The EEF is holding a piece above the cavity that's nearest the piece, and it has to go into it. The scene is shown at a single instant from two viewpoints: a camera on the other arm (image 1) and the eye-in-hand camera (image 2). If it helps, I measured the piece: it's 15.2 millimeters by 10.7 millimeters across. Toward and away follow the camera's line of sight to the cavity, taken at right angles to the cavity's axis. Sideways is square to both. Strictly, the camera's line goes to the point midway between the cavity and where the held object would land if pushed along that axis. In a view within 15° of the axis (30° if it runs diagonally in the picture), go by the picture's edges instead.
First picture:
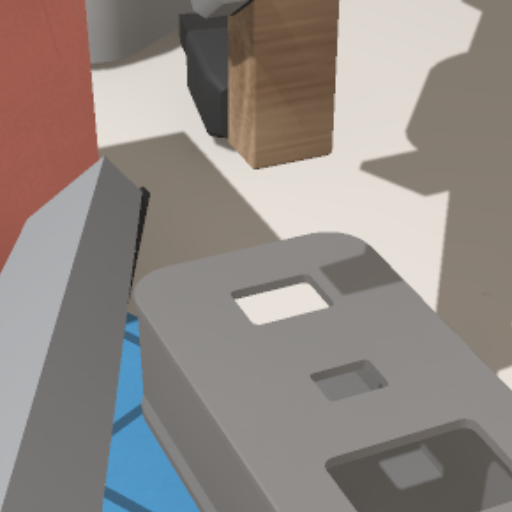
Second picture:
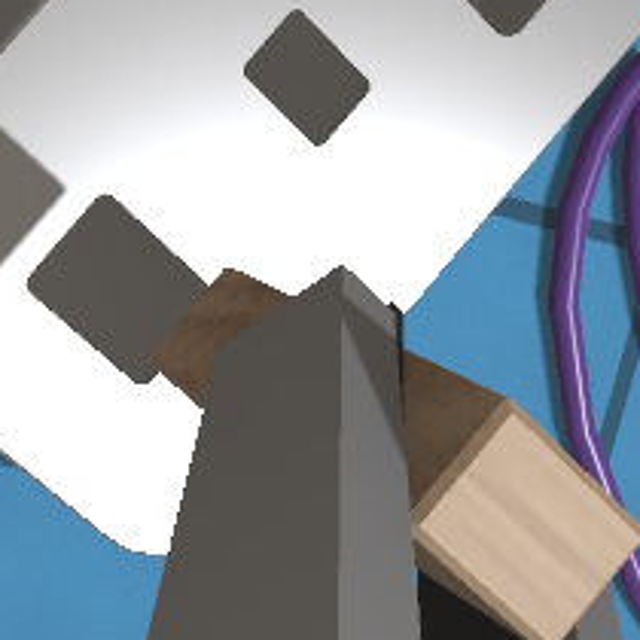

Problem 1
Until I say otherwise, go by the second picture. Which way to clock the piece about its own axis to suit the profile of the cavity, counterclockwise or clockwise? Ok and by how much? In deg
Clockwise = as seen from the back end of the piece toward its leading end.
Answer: 0°
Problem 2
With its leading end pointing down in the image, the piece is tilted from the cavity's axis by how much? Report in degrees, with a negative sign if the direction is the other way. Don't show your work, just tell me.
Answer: 1
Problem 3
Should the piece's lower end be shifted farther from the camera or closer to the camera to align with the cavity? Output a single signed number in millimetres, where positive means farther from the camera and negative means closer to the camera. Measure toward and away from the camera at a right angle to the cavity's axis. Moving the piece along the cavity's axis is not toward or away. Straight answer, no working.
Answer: -0.7
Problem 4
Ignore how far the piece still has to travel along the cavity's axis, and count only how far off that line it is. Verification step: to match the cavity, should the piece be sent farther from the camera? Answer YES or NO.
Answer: NO
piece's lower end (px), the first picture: [280, 150]
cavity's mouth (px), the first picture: [282, 298]
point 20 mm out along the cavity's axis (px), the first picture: [283, 205]
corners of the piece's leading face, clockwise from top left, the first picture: [232, 145], [304, 132], [328, 155], [254, 170]
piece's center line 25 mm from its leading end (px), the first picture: [283, 9]
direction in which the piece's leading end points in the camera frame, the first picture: [-0.04, 0.77, 0.64]
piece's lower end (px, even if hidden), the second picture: [245, 365]
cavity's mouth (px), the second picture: [124, 291]
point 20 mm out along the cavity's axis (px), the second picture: [194, 334]
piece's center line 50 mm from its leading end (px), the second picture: [529, 530]
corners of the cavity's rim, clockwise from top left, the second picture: [104, 187], [223, 297], [143, 391], [20, 285]
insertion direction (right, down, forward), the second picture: [-0.43, -0.25, 0.87]
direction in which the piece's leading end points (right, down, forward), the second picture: [-0.43, -0.24, 0.87]
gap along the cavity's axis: 30.9 mm
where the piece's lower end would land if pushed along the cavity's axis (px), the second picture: [130, 295]
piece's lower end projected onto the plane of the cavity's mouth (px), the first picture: [278, 299]
